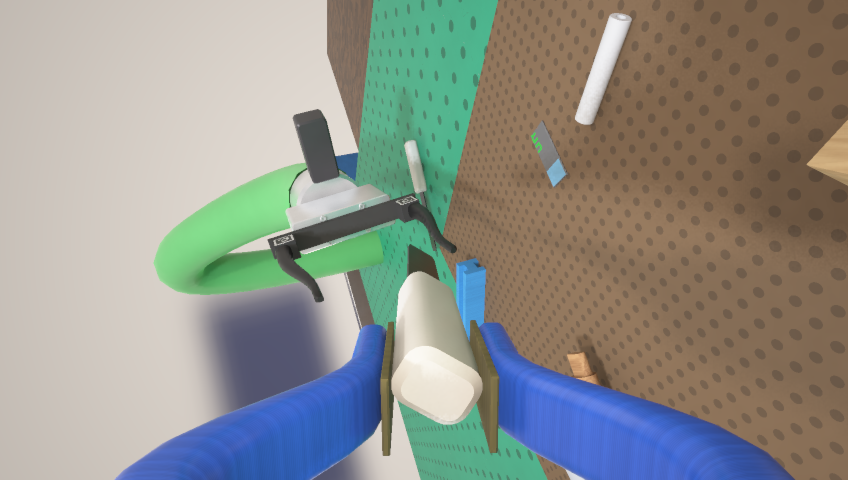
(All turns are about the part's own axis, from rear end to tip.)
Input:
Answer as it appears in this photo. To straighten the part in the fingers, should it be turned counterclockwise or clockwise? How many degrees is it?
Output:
Counterclockwise, 32°
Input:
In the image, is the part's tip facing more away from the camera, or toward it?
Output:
Away
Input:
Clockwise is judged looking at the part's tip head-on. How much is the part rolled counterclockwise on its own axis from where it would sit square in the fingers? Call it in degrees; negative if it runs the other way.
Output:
32
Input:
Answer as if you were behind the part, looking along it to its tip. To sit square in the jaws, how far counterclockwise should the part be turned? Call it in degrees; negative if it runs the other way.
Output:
32
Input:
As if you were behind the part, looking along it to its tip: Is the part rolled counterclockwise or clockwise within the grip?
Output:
Clockwise
